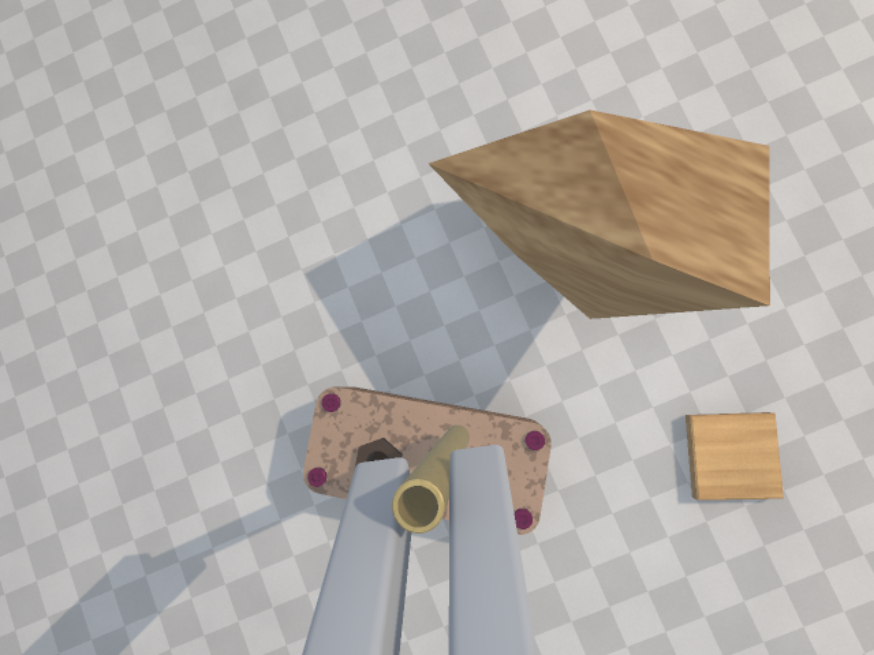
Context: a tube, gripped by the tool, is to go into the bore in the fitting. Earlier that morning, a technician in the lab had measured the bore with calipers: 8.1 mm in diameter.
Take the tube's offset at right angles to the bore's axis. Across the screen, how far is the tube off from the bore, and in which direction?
27.1 mm to the right
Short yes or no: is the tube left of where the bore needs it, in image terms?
No
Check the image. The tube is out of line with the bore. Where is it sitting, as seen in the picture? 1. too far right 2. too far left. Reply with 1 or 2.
1
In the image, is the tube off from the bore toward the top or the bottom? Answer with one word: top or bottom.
top
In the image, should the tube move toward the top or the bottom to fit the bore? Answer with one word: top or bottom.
bottom
